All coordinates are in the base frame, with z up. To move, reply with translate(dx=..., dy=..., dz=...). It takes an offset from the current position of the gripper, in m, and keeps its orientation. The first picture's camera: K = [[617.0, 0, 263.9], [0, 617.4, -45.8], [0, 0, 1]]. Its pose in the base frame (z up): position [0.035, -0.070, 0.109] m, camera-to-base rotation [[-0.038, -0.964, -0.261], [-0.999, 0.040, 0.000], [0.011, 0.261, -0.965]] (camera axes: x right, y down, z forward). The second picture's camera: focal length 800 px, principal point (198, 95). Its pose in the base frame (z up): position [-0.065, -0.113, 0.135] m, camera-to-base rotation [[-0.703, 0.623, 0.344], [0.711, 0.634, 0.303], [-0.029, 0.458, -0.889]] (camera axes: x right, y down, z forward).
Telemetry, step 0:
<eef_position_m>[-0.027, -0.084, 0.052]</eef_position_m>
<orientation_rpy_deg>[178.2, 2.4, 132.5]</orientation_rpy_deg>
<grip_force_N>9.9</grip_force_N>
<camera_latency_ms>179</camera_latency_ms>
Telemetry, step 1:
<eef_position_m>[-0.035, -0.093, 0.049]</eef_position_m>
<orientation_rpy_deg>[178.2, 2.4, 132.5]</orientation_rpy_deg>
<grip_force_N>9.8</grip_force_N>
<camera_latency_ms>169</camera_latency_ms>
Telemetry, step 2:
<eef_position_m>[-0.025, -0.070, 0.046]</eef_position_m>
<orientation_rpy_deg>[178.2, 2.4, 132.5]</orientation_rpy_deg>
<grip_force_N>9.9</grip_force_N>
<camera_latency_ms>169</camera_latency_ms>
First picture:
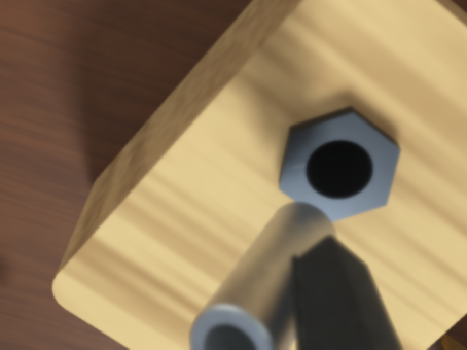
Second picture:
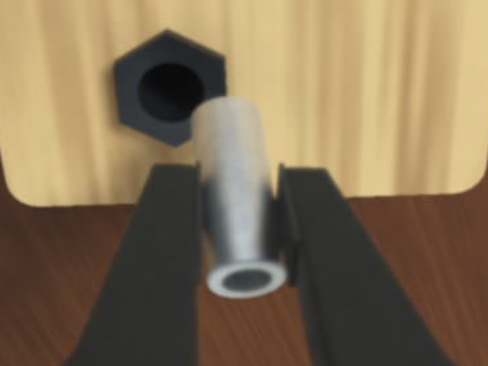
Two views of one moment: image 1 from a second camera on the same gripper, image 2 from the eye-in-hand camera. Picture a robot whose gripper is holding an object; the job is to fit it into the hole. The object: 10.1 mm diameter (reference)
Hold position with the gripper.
translate(dx=0.000, dy=0.000, dz=0.000)
